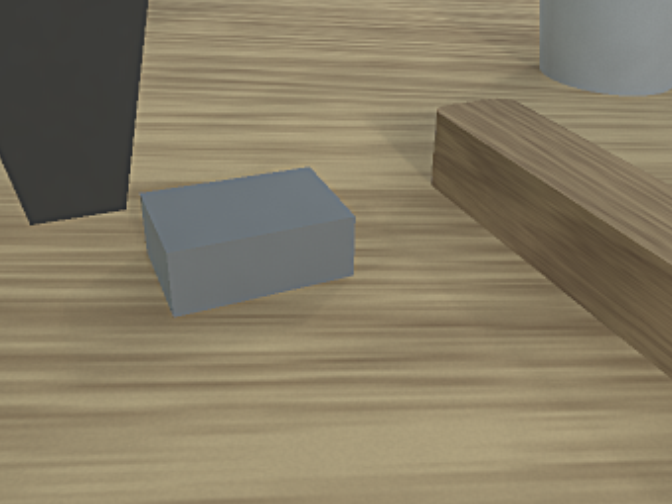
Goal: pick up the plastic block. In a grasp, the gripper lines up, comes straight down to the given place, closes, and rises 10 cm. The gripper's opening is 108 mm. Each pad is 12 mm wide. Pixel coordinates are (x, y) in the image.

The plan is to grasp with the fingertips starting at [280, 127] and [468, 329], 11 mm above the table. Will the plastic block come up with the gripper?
No.
